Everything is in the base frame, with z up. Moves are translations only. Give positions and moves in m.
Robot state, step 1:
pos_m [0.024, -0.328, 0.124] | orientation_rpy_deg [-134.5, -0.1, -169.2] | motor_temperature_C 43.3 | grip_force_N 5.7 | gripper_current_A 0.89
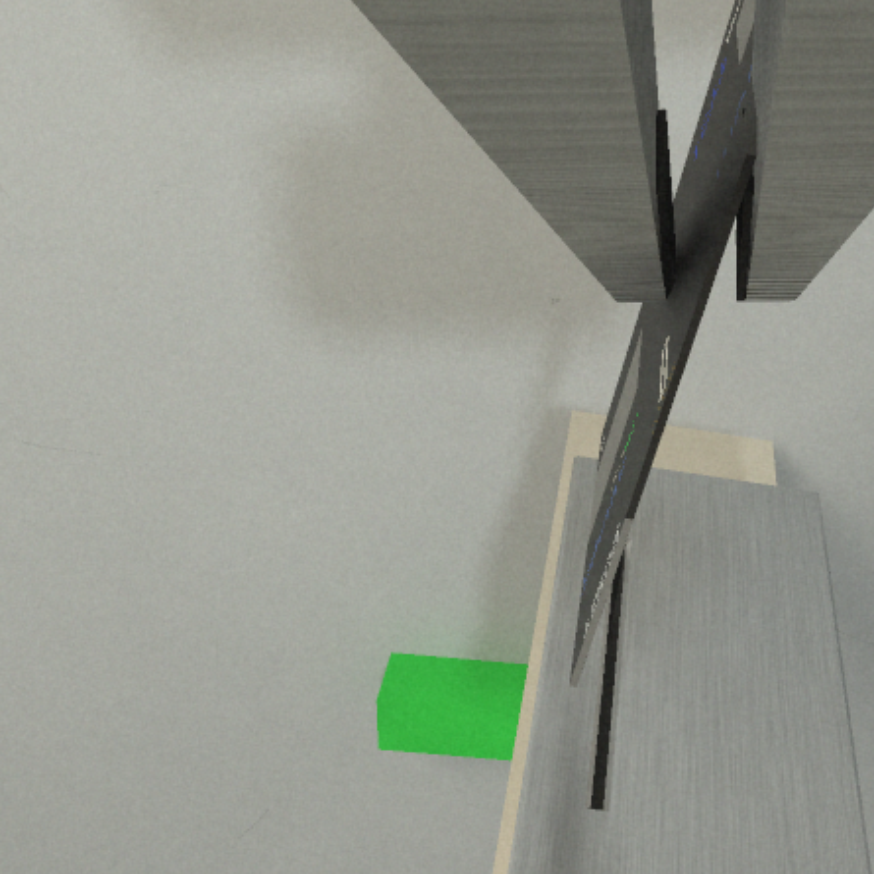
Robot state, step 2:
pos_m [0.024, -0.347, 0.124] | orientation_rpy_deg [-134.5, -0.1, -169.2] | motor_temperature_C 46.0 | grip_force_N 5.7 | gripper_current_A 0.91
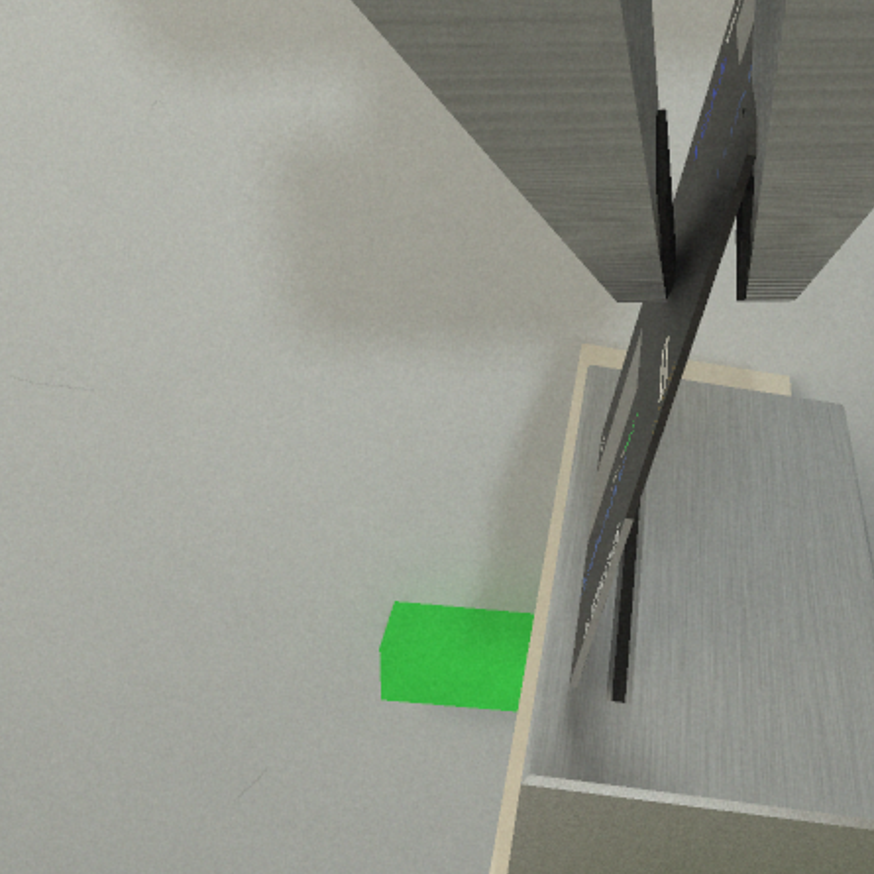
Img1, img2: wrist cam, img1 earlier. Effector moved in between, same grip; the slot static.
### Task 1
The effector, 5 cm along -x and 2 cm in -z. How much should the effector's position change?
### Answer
[-0.050, 0.000, -0.020]
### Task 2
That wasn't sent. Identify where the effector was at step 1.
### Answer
[0.024, -0.328, 0.124]
